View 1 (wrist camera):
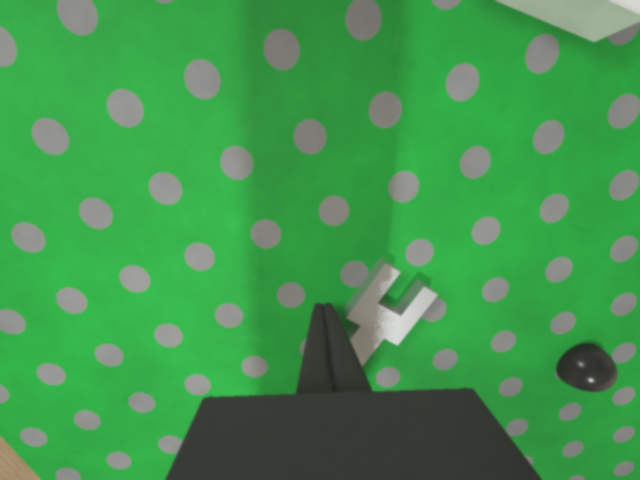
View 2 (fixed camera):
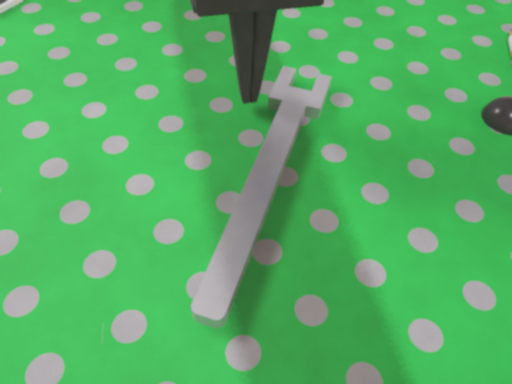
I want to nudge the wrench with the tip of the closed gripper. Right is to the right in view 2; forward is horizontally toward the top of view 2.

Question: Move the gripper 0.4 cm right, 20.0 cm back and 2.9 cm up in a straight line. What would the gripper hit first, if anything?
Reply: Nothing
